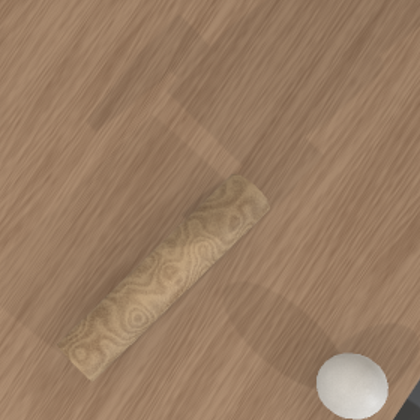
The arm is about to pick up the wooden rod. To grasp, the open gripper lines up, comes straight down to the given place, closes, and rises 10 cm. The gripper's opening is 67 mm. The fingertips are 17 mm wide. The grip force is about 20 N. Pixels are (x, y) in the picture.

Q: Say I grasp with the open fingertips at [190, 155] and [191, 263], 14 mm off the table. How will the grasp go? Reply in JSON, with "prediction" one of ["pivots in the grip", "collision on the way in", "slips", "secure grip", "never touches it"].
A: {"prediction": "collision on the way in"}
